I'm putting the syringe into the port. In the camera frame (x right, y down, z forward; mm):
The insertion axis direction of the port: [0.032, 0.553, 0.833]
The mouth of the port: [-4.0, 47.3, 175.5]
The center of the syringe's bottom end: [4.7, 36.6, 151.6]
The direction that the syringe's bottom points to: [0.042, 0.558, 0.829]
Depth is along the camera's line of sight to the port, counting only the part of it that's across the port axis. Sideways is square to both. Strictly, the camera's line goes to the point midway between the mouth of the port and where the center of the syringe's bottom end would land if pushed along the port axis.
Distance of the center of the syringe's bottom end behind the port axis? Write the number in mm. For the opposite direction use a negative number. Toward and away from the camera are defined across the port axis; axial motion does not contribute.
-5
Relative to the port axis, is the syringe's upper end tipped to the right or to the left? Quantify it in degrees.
Left, 0.5 degrees
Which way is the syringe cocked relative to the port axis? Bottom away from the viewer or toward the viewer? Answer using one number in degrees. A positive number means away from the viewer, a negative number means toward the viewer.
-0.4
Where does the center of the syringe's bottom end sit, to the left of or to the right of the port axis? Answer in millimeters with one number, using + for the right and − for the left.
9
